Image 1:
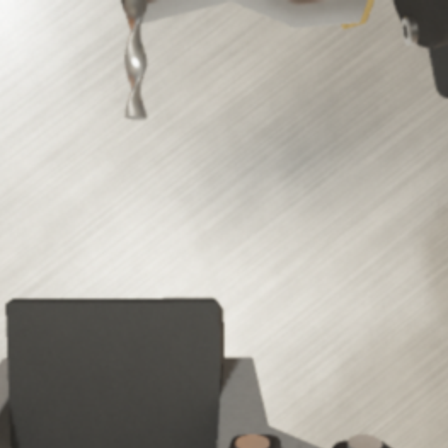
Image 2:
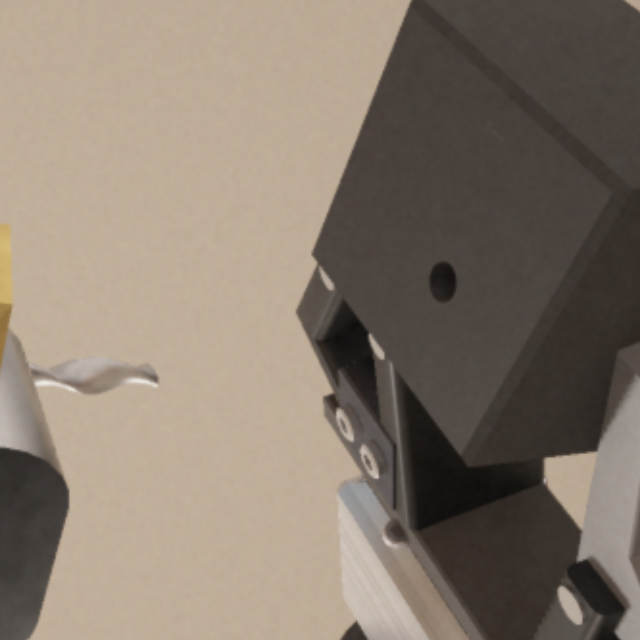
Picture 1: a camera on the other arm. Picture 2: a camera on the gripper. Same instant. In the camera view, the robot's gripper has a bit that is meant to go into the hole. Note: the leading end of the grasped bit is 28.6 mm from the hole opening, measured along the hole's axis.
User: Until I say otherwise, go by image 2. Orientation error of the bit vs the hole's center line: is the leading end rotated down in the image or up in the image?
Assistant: down
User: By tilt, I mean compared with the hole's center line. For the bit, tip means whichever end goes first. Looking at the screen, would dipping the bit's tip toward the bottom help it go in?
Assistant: No
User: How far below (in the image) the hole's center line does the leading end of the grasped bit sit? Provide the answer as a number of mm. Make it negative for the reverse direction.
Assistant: 6.7
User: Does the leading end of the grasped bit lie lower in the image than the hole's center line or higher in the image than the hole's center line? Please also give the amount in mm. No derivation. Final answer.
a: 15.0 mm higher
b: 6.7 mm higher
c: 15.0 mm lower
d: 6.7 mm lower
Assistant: d
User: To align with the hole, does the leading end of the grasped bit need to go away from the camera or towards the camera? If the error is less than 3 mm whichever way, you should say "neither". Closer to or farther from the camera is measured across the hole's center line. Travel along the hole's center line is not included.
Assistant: towards
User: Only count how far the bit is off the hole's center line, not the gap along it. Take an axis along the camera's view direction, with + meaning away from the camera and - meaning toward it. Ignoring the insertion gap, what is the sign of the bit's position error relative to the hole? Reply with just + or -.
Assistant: +
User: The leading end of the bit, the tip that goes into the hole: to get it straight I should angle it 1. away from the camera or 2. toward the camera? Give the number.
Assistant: 2
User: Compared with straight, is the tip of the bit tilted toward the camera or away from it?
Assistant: The tip is tilted 3° away from the camera.
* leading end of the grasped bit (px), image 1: [136, 118]
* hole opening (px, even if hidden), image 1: [148, 301]
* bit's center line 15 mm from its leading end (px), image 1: [135, 23]
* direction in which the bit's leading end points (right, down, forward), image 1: [0.00, 1.00, 0.02]
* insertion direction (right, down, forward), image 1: [0.00, 0.99, 0.10]
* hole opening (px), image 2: [442, 282]
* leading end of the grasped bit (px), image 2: [150, 374]
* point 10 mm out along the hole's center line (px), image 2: [353, 288]
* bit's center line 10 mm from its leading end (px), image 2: [55, 377]
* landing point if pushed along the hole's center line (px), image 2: [407, 351]
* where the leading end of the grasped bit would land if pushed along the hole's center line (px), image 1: [139, 298]
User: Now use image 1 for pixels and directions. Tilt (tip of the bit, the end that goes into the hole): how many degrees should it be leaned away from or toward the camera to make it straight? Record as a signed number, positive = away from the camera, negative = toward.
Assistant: 5°
